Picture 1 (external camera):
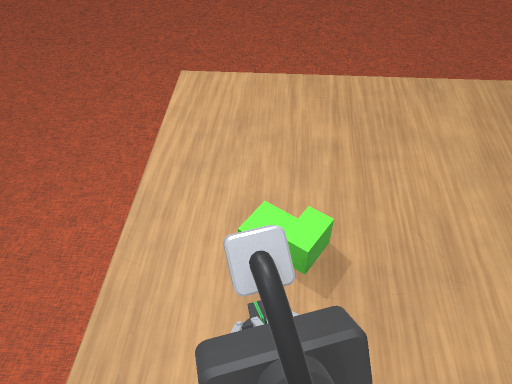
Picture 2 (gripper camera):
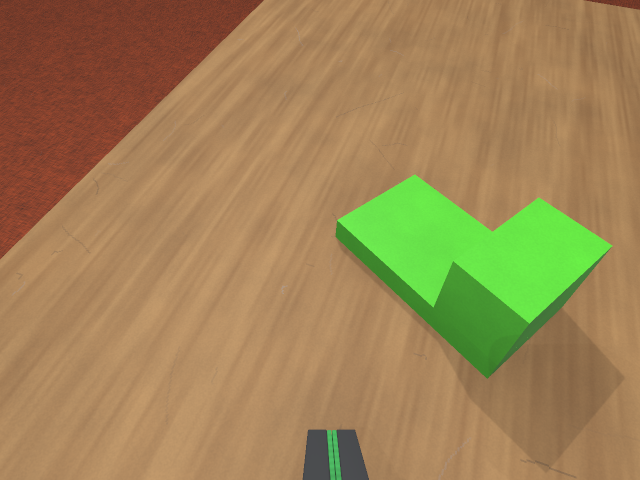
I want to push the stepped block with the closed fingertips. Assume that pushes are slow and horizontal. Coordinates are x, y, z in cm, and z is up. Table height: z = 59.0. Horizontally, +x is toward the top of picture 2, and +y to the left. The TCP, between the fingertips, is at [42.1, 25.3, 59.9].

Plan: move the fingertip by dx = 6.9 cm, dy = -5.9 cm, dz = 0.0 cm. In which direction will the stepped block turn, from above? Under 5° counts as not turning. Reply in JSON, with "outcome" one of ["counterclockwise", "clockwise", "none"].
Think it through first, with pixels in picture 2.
The push goes from [331, 449] to [468, 277].
In picture 2, it goes mostly up.
The center of mass is at [477, 269]. Projected to the push's height, it's at [472, 279].
The push's line passes through the center of mass.
Pushing up, through the center of mass, slides it with almost no turn.
Answer: {"outcome": "none"}
